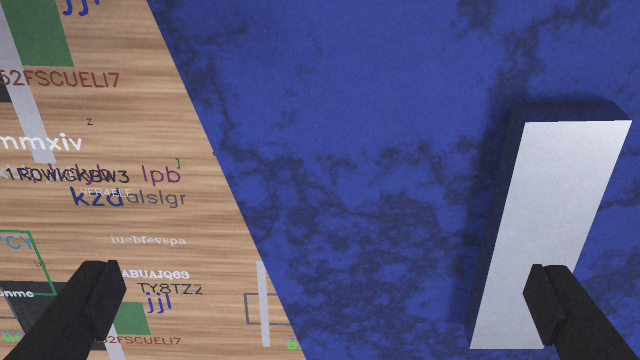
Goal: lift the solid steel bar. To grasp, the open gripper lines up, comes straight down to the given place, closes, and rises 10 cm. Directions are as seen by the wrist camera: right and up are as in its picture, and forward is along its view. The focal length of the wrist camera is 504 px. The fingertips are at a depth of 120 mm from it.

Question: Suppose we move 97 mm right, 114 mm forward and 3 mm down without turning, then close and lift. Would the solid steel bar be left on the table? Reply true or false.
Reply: false

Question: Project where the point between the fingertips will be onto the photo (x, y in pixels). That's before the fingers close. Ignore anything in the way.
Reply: (531, 236)

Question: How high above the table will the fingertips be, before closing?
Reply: 2 mm

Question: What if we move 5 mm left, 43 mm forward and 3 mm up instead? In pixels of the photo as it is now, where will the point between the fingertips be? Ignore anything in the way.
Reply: (307, 242)

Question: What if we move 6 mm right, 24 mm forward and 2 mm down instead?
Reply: (343, 265)

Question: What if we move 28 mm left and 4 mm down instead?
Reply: (204, 293)
